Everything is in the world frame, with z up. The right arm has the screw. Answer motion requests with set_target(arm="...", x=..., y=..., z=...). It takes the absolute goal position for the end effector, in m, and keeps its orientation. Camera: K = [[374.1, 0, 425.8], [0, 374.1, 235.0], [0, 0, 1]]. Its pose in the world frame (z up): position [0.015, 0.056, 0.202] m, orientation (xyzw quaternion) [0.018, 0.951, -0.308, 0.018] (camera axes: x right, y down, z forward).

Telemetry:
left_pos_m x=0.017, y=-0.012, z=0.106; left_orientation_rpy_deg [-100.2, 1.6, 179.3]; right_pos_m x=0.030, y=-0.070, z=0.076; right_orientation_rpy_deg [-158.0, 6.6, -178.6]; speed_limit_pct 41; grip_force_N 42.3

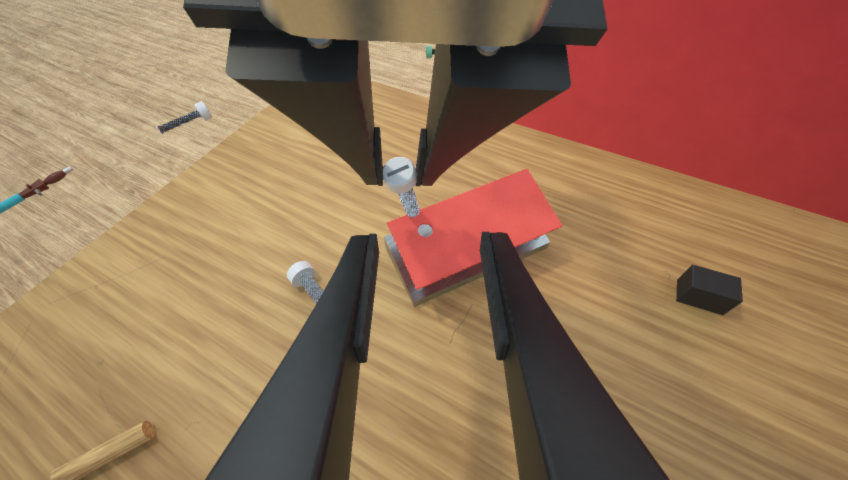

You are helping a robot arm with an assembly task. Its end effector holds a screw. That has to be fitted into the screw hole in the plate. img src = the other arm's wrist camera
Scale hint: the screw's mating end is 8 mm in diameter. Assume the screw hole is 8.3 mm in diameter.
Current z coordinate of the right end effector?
0.076
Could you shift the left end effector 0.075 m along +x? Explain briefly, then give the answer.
Now at x=0.017, y=-0.012, z=0.106
Move by x=0.075, y=0.000, z=0.000
x: 0.017 + 0.075 = 0.092
y: -0.012 + 0.000 = -0.012
z: 0.106 + 0.000 = 0.106
=> set_target(arm="left", x=0.092, y=-0.012, z=0.106)
